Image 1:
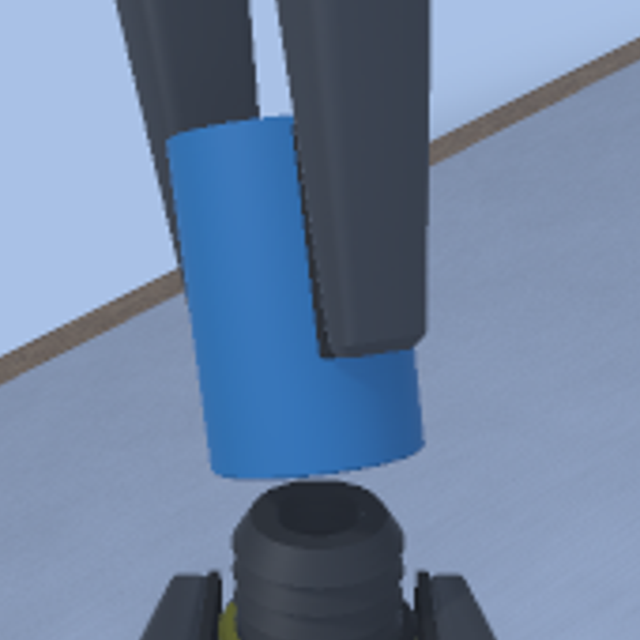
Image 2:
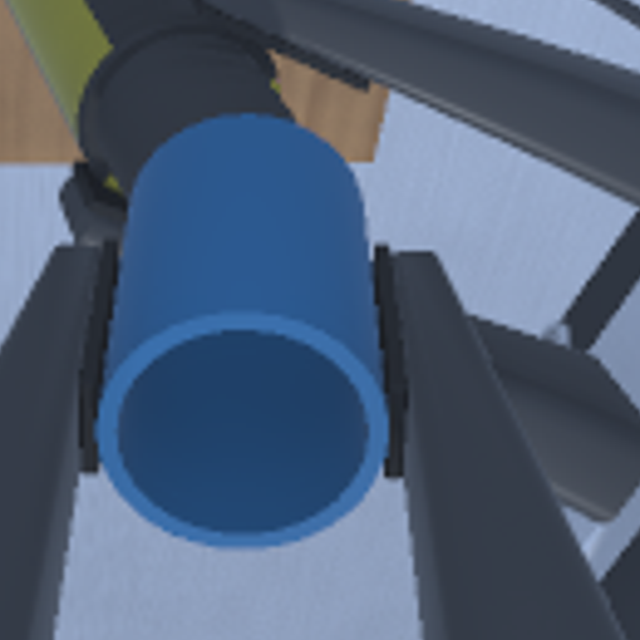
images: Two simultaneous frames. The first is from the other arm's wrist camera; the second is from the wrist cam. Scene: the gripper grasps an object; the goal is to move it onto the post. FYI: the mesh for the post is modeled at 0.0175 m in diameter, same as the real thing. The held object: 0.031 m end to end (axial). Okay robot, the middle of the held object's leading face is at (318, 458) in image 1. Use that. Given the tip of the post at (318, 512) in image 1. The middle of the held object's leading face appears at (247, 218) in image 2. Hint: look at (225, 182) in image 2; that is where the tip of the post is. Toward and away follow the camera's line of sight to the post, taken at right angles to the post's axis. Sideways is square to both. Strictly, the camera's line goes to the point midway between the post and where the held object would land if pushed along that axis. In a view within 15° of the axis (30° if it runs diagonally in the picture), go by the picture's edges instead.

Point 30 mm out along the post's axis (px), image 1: (318, 217)
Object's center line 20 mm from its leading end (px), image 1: (293, 250)
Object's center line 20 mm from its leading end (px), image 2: (244, 347)
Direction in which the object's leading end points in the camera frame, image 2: [-0.01, -0.43, 0.90]
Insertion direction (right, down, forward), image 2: [-0.35, -0.47, 0.81]
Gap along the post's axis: 6 mm
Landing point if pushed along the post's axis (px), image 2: (224, 182)
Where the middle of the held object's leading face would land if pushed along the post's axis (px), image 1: (318, 512)

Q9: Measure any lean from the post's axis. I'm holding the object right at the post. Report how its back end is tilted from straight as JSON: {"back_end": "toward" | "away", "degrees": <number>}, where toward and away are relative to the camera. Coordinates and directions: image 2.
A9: {"back_end": "toward", "degrees": 13}

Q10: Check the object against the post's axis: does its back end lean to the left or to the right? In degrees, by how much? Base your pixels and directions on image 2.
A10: 16° left

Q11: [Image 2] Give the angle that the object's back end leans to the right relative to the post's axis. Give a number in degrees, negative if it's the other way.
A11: -16
